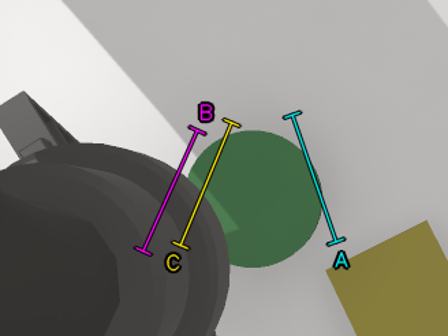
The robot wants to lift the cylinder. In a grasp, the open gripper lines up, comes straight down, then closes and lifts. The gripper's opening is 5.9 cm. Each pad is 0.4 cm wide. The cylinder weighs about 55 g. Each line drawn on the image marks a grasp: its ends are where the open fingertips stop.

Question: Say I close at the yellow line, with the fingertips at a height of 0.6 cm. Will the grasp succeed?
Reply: No.
